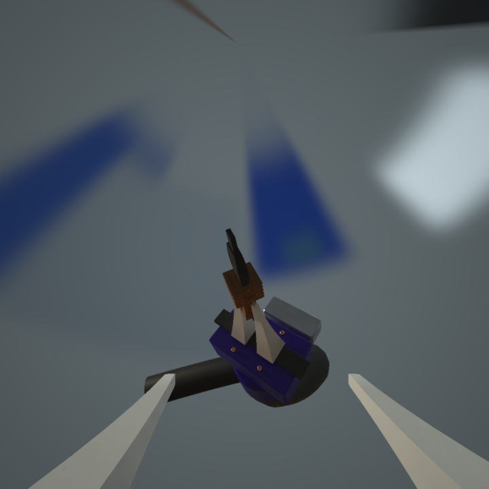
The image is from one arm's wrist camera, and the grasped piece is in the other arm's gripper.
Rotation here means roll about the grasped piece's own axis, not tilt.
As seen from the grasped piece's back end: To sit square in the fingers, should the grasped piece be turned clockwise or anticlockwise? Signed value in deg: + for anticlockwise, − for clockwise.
-31
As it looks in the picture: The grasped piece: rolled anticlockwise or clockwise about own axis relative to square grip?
clockwise
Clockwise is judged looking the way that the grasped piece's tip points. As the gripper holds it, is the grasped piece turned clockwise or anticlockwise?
anticlockwise
